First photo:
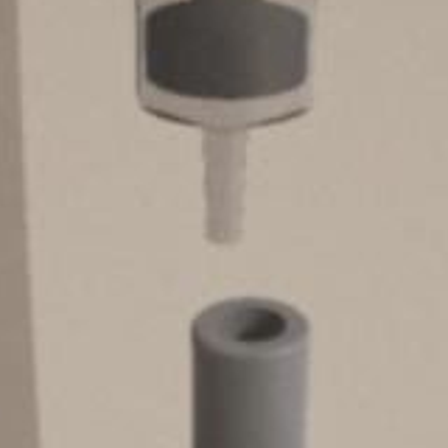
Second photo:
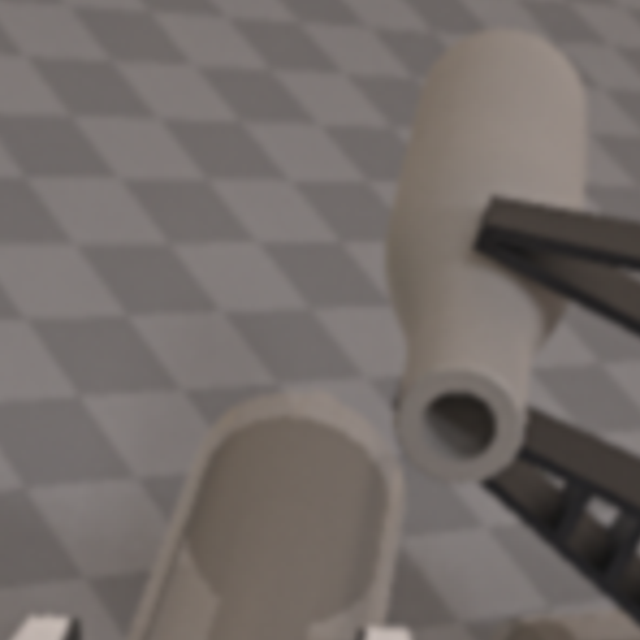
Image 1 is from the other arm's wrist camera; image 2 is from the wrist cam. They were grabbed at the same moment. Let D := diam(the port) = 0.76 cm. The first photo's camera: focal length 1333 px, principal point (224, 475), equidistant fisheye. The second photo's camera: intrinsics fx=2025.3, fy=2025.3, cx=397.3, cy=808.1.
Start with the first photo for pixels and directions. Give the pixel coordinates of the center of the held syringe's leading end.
(224, 237)
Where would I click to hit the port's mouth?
(251, 324)
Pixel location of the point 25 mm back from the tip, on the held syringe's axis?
(226, 22)
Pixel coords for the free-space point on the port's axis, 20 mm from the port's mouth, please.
(254, 146)
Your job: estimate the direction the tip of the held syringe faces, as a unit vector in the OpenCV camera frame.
[-0.01, 0.81, 0.59]
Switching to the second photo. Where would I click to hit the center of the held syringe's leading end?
(320, 411)
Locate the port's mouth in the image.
(458, 426)
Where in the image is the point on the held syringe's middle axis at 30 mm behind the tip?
(277, 565)
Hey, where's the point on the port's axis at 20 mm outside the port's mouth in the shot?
(444, 525)
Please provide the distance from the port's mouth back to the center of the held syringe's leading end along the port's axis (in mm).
3.7 mm
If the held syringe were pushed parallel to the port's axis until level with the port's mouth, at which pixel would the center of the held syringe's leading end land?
(324, 394)
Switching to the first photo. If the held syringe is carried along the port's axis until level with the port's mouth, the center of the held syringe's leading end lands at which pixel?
(224, 267)
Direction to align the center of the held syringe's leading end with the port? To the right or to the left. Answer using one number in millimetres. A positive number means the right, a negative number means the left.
3.0
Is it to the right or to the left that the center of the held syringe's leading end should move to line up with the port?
Right
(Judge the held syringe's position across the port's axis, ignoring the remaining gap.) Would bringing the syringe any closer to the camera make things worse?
No
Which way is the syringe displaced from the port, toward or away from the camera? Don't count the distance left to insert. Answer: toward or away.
away
